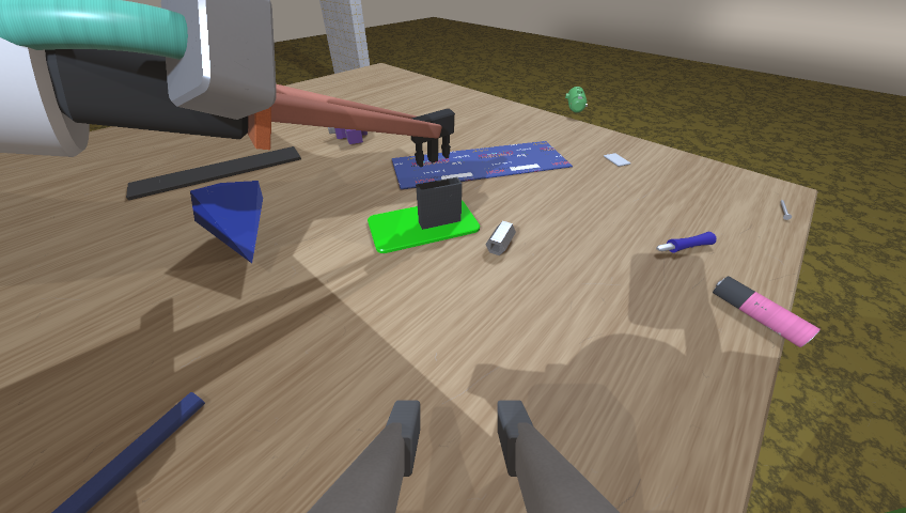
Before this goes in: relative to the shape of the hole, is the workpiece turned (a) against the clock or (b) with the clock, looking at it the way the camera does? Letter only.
a
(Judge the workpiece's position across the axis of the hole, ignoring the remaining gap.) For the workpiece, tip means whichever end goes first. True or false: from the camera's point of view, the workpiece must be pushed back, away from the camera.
False
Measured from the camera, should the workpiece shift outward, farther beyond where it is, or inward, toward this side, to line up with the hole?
Inward
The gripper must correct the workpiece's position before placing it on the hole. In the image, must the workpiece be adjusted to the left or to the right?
To the right
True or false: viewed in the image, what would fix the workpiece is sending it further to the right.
True
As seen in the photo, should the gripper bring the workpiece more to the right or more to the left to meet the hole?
It should bring it more to the right.
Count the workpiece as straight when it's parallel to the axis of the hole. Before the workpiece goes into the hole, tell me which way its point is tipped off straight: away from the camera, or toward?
Away
